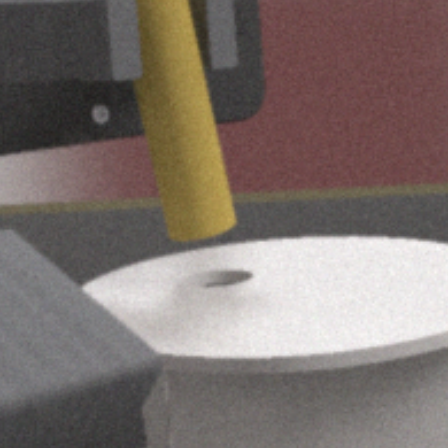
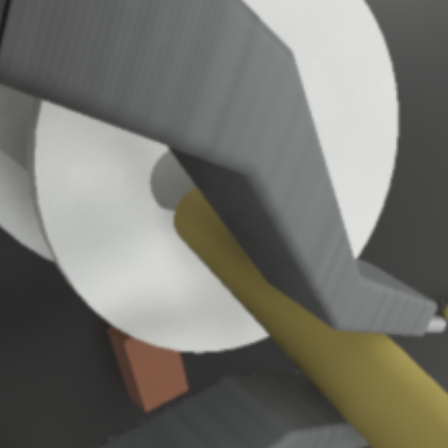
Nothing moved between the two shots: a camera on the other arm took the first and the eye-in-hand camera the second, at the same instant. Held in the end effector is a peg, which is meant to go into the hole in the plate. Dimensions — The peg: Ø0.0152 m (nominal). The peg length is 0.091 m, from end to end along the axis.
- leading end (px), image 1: (202, 228)
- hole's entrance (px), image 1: (219, 277)
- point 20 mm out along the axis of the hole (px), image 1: (214, 190)
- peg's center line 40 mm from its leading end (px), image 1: (163, 55)
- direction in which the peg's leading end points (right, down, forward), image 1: [0.19, 0.96, 0.21]
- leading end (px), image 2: (209, 215)
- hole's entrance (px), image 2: (185, 181)
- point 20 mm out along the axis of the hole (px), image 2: (243, 218)
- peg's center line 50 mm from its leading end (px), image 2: (363, 372)
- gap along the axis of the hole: 11.8 mm
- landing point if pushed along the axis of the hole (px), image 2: (176, 193)
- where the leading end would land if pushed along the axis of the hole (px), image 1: (205, 279)

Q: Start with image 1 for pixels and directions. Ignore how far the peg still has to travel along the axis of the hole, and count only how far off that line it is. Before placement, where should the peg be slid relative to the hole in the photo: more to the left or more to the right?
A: It should be slid more to the right.

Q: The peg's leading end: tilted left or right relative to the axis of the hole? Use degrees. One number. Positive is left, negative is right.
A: -9

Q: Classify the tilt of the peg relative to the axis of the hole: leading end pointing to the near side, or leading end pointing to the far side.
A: far side

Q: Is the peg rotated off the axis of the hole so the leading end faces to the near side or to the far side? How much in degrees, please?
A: far side, 6°

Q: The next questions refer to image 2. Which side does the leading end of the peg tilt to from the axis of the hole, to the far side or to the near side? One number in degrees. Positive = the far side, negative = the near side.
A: -3
